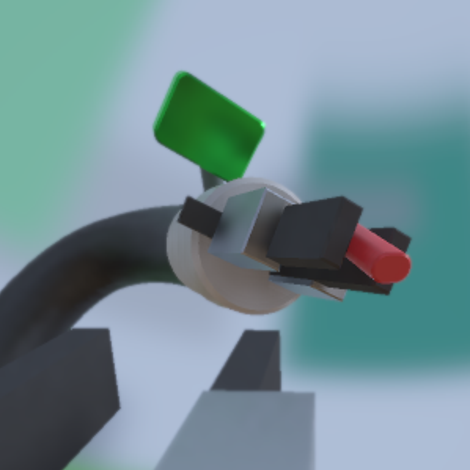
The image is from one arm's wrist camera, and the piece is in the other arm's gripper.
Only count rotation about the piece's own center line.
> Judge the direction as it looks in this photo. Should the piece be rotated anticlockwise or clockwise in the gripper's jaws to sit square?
clockwise

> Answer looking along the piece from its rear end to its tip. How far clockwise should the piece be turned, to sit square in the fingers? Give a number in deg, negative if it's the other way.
-26

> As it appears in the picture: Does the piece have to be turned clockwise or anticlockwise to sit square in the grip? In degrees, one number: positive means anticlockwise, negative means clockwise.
-26
